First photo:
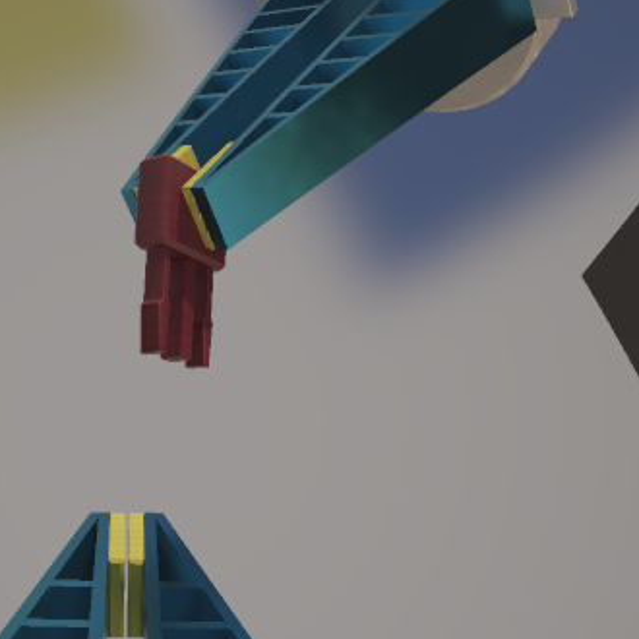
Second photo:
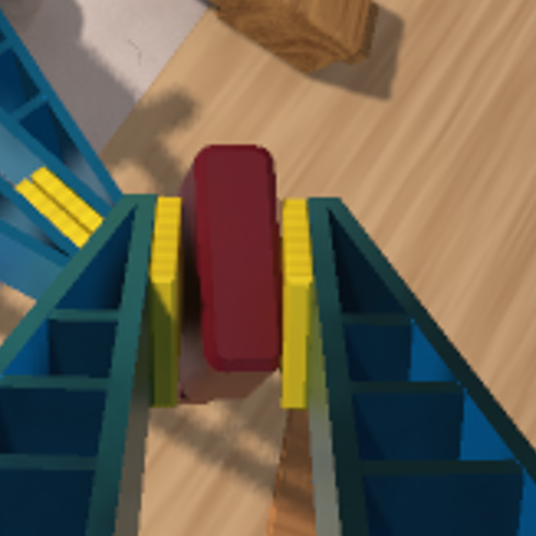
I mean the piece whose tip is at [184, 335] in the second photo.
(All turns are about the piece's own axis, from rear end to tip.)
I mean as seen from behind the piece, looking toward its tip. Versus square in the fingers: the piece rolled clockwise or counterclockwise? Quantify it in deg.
4 degrees counterclockwise
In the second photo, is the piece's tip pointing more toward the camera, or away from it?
Away
